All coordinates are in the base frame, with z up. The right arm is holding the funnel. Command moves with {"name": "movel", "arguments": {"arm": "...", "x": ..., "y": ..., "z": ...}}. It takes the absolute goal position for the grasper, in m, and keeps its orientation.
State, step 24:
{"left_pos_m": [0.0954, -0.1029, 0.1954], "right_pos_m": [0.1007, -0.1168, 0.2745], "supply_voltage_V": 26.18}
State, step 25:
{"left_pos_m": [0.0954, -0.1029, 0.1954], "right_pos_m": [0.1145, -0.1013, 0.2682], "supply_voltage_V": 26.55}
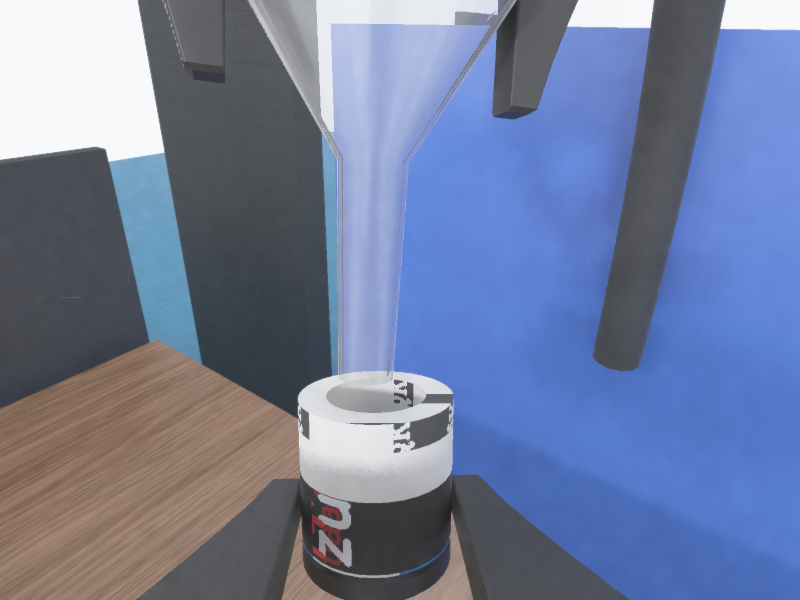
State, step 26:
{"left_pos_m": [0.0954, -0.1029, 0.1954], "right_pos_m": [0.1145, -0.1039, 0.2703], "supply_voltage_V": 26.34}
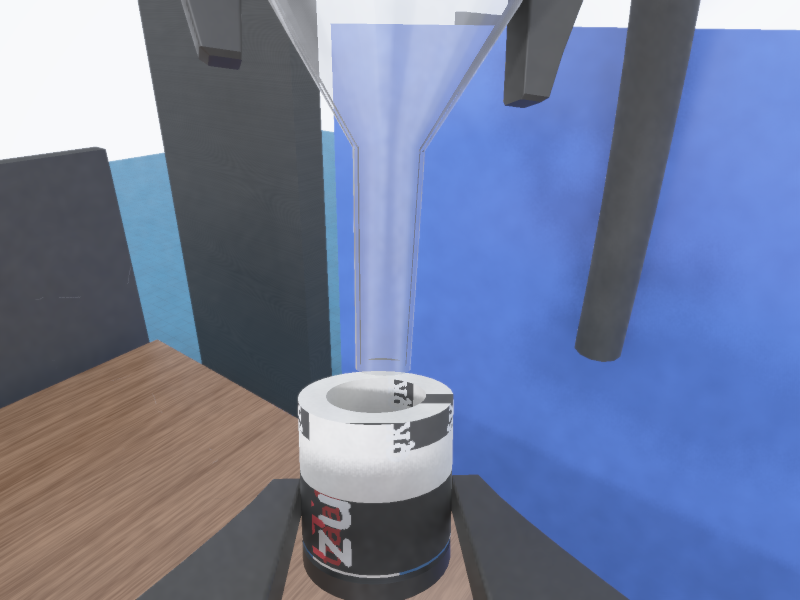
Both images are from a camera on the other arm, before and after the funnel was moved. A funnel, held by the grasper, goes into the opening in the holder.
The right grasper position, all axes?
[0.1145, -0.1039, 0.2703]

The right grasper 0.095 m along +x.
{"name": "movel", "arguments": {"arm": "right", "x": 0.2095, "y": -0.1039, "z": 0.2703}}

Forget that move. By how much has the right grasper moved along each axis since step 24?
[0.0138, 0.0129, -0.0042]
